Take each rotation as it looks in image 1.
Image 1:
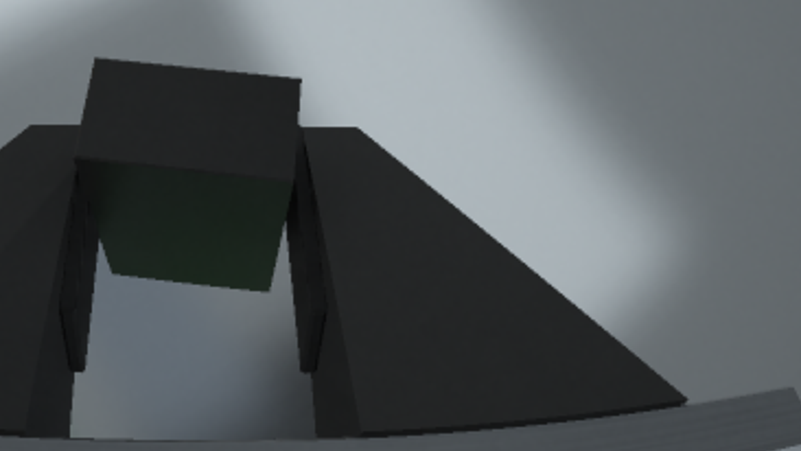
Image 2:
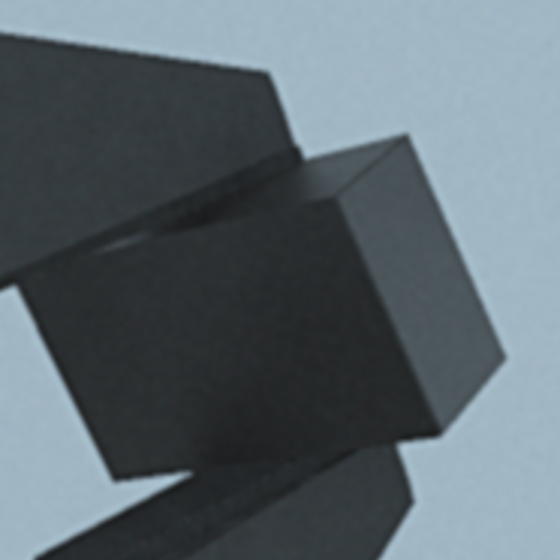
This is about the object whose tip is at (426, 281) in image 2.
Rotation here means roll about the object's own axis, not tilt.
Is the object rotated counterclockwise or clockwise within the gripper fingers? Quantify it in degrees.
Clockwise, 7 degrees
